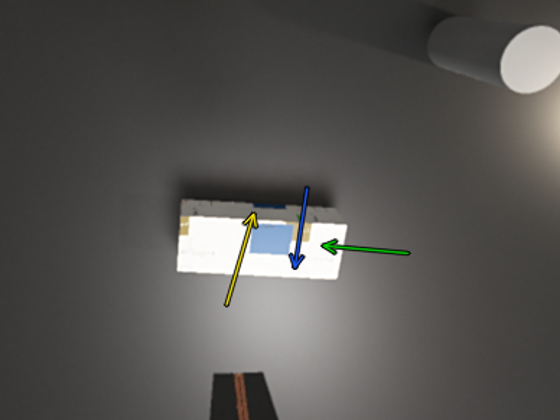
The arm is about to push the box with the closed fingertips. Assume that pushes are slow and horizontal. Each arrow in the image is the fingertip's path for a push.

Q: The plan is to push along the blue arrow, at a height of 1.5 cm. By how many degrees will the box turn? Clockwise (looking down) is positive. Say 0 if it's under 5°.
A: 40
